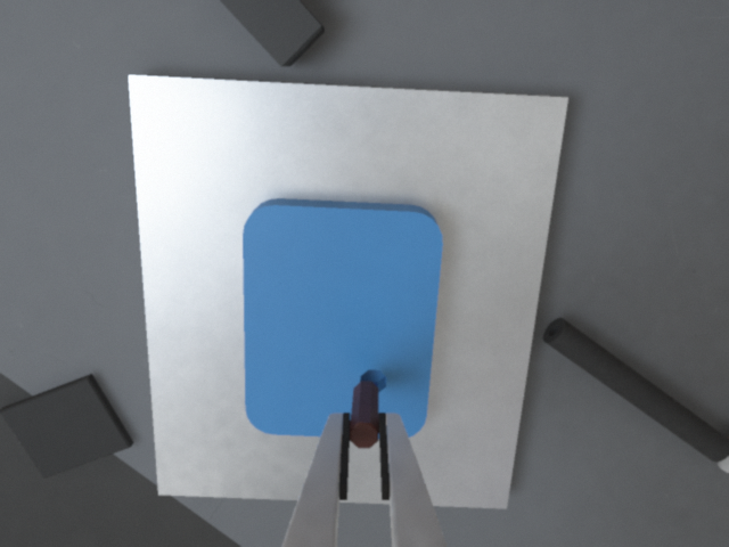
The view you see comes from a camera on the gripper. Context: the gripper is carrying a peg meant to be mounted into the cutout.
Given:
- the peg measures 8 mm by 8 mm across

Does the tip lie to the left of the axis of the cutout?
Yes
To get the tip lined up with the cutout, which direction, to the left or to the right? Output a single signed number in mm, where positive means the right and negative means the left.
2
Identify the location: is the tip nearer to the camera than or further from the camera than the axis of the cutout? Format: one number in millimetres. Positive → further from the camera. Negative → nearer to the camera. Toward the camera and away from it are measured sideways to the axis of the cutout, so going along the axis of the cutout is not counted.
-2
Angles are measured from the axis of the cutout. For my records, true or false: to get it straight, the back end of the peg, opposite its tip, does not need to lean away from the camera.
False
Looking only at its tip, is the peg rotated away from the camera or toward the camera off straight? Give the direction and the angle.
Away from the camera, 3°
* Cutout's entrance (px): [373, 381]
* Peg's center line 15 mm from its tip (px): [365, 415]
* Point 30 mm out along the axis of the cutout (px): [374, 433]
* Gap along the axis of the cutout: 10 mm
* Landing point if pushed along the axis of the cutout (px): [366, 377]
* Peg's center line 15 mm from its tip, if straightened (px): [366, 418]
